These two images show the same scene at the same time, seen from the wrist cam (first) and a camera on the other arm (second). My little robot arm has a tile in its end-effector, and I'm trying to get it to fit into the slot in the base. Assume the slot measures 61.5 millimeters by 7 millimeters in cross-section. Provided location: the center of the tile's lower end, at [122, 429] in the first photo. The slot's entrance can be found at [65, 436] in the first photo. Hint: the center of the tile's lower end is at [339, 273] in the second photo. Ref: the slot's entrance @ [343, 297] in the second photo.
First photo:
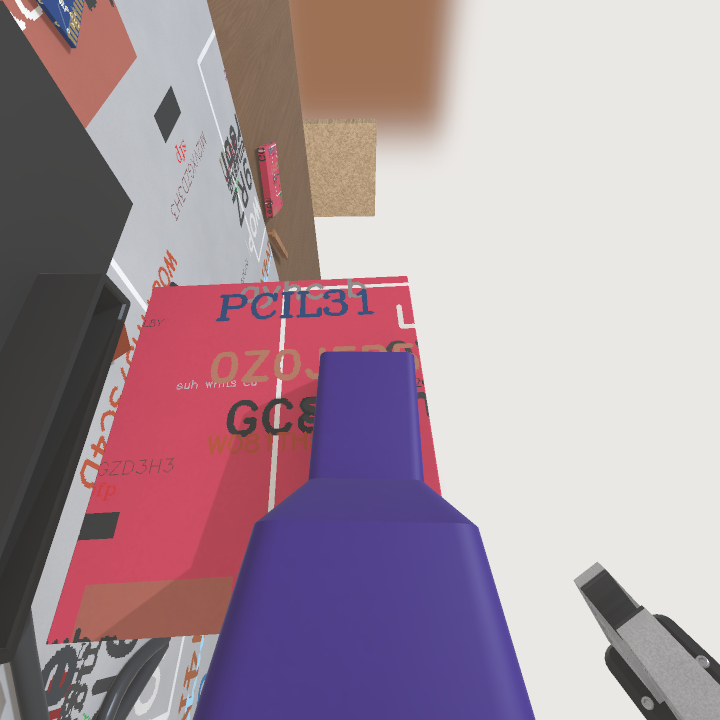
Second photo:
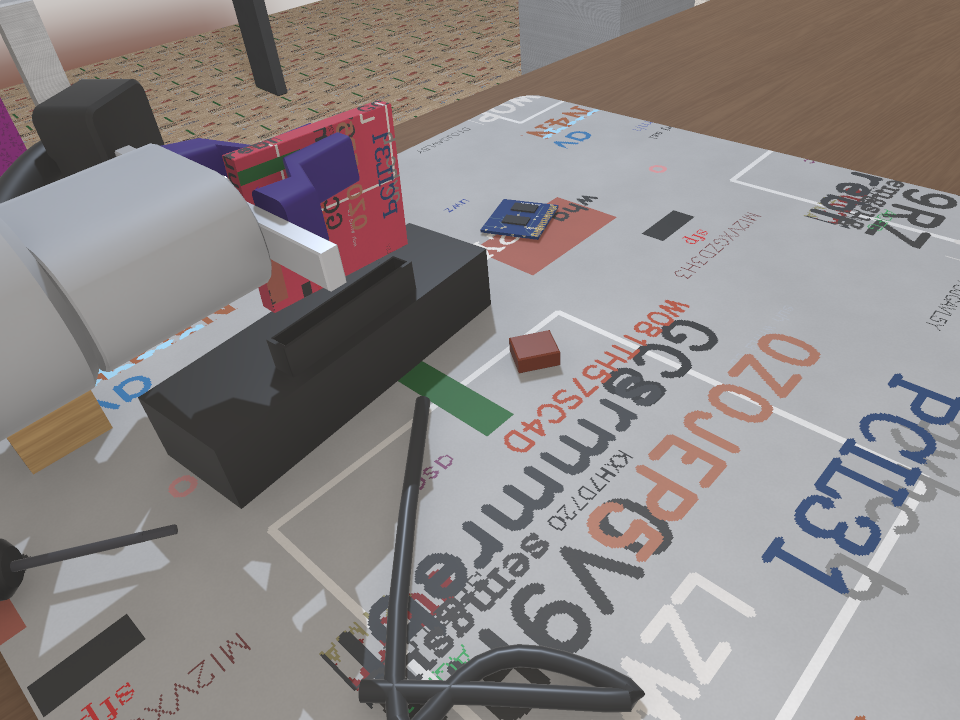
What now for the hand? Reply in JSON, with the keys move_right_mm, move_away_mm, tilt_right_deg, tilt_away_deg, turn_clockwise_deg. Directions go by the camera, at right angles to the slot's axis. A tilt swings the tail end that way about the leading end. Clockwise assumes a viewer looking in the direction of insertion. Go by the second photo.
{"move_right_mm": -0.9, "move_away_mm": -0.8, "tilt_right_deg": -3, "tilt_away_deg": -2, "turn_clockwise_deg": -4}
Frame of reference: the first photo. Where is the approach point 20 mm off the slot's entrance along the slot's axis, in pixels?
[178, 436]
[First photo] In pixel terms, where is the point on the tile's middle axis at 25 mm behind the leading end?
[264, 422]
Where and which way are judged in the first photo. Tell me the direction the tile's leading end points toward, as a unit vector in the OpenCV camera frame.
[-1.00, 0.05, -0.02]
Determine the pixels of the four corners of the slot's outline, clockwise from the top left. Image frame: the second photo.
[272, 337], [393, 256], [405, 261], [285, 344]
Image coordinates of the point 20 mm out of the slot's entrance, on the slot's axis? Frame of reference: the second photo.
[331, 250]
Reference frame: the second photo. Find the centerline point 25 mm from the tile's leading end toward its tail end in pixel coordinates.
[327, 210]
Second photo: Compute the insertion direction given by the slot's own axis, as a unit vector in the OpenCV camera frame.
[0.08, 0.77, 0.64]
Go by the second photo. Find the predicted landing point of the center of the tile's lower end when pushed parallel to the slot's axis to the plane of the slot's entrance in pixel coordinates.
[345, 295]
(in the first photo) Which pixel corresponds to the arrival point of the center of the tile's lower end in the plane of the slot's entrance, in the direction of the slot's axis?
[67, 430]
